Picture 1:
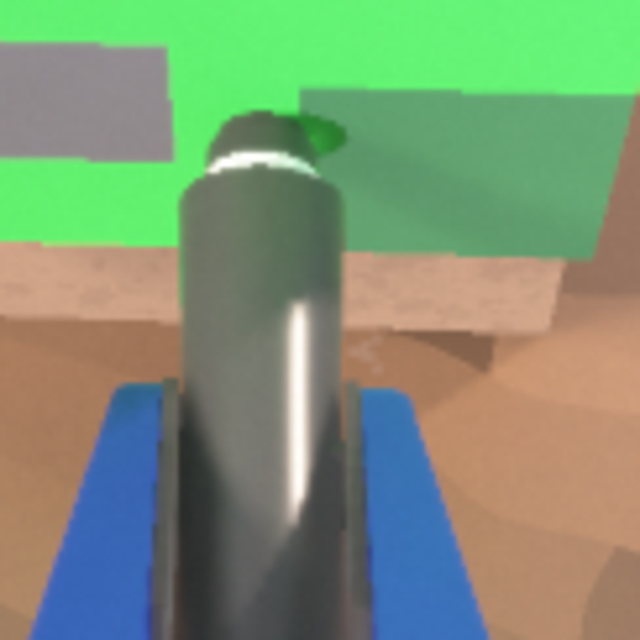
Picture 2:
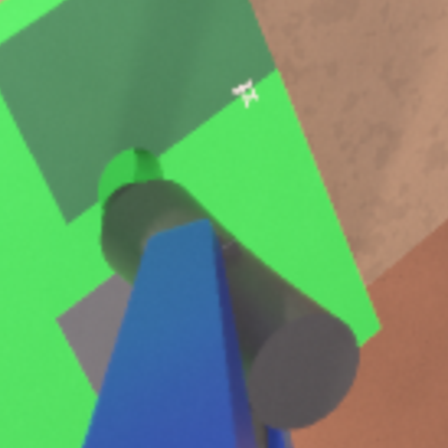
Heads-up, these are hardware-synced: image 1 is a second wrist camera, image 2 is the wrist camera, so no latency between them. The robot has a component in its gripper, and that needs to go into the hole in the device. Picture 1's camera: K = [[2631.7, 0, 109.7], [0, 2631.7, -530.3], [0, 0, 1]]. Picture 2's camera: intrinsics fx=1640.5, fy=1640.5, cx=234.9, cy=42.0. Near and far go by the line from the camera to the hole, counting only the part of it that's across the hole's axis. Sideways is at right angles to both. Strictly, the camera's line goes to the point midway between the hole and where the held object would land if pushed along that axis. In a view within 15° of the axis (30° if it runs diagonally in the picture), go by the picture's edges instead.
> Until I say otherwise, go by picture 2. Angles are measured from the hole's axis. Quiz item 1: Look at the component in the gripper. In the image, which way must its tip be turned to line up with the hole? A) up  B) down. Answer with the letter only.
B
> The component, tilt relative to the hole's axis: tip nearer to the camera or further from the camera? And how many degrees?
4 degrees further
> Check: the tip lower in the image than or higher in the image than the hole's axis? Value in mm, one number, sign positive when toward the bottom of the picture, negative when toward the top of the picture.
+2.2
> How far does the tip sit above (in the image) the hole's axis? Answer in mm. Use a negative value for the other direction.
-2.2
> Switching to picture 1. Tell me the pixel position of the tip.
(261, 133)
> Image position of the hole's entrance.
(288, 136)
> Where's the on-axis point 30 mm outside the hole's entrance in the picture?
(283, 630)
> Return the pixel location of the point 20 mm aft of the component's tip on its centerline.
(260, 436)
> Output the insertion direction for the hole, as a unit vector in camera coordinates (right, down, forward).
[0.05, -0.80, 0.60]
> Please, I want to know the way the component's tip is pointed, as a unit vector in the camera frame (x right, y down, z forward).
[0.04, -0.71, 0.70]
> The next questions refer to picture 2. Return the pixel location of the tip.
(127, 208)
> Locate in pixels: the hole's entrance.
(131, 185)
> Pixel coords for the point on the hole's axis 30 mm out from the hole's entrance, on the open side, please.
(316, 292)
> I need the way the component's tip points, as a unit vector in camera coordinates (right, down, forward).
[-0.47, -0.30, 0.83]
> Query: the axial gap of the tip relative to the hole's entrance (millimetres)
0.6
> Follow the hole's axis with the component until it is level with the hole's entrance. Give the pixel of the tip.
(125, 207)
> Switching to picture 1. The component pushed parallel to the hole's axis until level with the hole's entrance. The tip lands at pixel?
(262, 125)
